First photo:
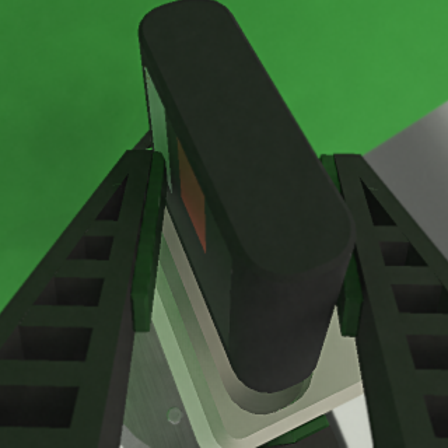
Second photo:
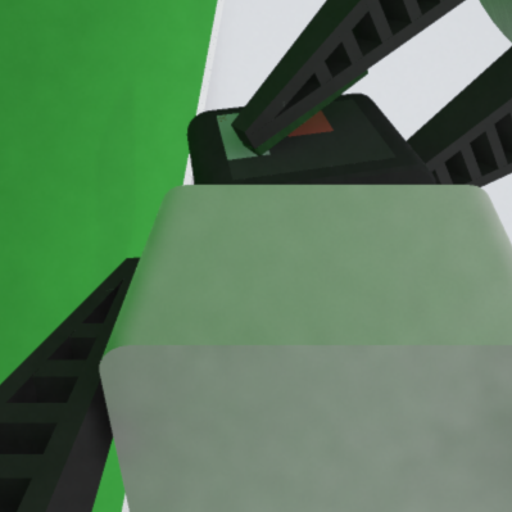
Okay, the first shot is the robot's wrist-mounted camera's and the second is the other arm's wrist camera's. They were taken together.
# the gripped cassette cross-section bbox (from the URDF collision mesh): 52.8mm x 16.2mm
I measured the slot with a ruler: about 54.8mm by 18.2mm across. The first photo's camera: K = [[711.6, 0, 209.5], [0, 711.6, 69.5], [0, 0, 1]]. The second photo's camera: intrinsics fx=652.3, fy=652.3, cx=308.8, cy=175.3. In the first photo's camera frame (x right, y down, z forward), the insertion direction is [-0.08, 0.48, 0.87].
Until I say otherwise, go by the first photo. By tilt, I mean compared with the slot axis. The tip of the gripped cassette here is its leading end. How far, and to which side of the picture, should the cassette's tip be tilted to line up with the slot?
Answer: 5° to the left

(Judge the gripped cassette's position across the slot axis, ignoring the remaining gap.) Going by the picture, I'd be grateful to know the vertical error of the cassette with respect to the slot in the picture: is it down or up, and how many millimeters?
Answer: Up, 0.7 mm

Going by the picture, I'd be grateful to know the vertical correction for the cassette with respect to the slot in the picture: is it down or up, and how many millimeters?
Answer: Down, 0.7 mm

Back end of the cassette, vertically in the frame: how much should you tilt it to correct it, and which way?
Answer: 12°, down

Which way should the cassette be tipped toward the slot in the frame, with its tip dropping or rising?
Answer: rising

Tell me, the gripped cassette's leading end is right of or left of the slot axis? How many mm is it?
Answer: Left, 0.3 mm

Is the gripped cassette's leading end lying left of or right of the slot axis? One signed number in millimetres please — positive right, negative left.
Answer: -0.3

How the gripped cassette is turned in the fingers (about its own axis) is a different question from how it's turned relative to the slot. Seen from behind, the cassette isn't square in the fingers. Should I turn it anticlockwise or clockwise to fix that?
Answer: clockwise

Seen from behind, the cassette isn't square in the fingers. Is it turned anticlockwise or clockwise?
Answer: anticlockwise

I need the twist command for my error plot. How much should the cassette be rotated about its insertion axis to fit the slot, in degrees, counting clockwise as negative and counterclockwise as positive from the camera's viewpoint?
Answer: 2°

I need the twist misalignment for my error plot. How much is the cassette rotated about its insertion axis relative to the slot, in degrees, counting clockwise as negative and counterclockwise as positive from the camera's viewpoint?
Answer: -2°
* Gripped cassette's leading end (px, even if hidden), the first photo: (230, 255)
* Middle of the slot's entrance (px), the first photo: (226, 272)
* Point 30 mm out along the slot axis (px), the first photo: (244, 229)
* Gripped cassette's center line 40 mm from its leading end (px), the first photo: (234, 133)
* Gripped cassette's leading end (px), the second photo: (323, 211)
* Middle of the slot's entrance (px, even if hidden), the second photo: (327, 240)
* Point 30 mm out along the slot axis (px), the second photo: (324, 169)
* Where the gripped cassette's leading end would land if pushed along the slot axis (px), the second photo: (323, 240)
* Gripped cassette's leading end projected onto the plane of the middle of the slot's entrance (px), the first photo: (224, 268)
